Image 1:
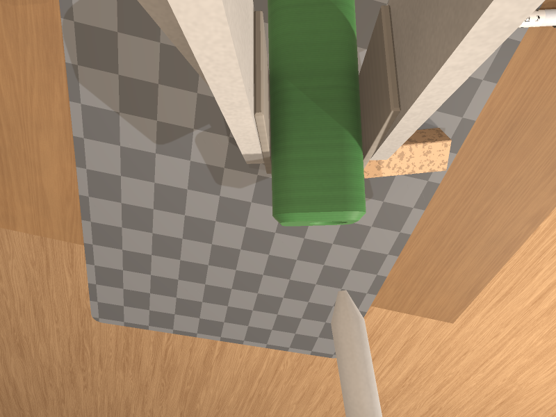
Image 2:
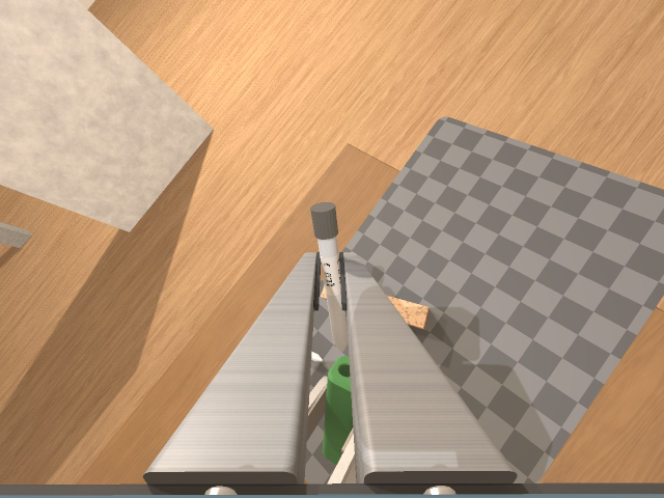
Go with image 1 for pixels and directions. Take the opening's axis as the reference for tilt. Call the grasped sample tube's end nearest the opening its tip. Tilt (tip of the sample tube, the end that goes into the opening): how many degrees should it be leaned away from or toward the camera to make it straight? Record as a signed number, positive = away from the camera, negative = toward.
-7°
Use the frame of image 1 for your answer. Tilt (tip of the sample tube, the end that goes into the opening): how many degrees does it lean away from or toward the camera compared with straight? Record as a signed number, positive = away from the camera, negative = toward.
7°
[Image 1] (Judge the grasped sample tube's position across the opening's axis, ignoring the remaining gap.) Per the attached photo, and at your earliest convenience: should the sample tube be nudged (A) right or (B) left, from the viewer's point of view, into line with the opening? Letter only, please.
B
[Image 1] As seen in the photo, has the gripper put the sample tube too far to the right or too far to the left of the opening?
It has put it too far to the right.
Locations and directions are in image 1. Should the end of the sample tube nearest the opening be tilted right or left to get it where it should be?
right
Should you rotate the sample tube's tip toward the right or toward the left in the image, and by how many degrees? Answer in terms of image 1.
Toward the right, 7°
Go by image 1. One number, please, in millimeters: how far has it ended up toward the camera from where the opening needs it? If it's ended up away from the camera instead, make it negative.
+3.6 mm
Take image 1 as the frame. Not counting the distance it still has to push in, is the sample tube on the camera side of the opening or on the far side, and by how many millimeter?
On the camera side, 3.6 mm.
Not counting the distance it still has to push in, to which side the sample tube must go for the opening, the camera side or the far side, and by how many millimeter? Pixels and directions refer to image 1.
To the far side, 3.6 mm.
